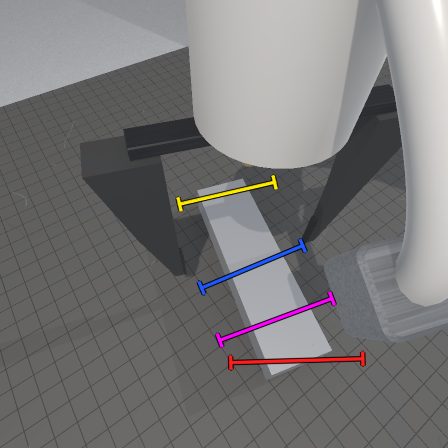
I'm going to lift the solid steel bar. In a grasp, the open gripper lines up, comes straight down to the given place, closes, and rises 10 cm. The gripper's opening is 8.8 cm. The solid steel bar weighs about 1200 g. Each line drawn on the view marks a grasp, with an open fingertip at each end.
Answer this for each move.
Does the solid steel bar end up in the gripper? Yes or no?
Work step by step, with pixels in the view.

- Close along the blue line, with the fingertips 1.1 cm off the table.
Open fingertips: (201, 287) and (302, 245)
Way in: clear.
The fingers overlap it by 1.3 cm from their tips.
Width at the pads: 4.1 cm
Once gripped, the pads press on it about 5° from head-on.
Weight: about 1200 g
Center of mass: (252, 265), 0.1 cm horizontally from the middle of where it's gripped
The pads can hold that.
Answer: Yes
